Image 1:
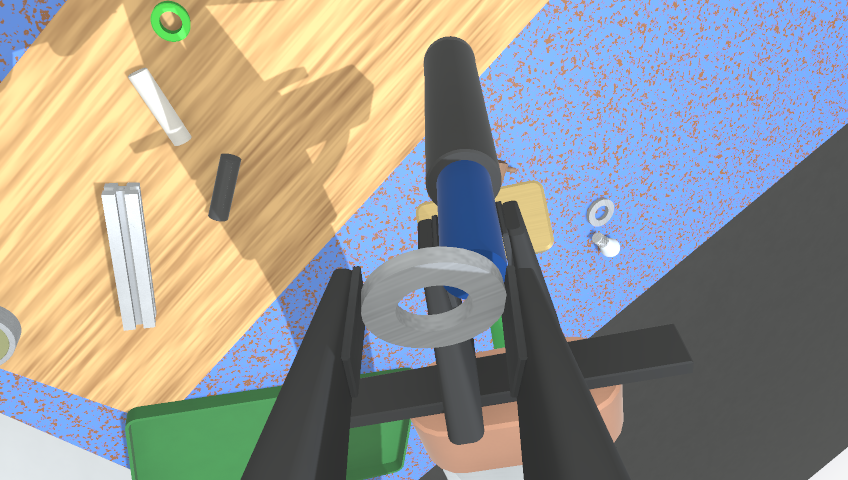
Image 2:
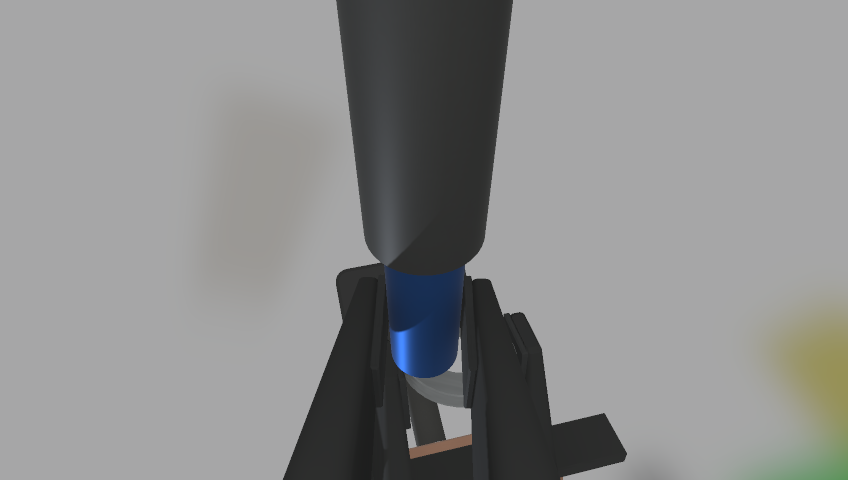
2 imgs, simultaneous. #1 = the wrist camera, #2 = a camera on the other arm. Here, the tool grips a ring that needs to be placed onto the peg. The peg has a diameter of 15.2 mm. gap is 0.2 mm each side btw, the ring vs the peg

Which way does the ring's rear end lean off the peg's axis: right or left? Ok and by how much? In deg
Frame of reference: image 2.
Left, 2 degrees
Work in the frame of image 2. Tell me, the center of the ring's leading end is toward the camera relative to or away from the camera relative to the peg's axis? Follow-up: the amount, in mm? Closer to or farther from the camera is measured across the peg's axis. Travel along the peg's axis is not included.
Away, 6.4 mm
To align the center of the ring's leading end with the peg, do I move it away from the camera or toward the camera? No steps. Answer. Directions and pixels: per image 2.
Toward
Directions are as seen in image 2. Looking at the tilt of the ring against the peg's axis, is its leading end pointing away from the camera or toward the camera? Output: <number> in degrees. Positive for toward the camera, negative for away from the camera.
-11
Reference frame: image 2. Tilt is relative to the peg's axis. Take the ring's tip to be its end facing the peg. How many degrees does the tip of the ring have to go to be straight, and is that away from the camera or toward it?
11°, toward the camera
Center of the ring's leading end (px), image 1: [432, 293]
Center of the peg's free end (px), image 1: [474, 275]
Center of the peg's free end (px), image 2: [424, 348]
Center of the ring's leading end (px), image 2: [458, 348]
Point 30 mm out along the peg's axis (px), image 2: [424, 408]
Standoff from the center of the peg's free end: 9.5 mm
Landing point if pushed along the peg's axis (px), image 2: [460, 326]
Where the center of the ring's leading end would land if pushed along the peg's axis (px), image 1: [431, 262]
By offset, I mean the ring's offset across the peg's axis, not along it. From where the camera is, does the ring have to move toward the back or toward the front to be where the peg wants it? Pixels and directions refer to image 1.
back
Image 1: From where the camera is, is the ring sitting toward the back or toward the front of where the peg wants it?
front
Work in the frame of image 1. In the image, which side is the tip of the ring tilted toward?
Left
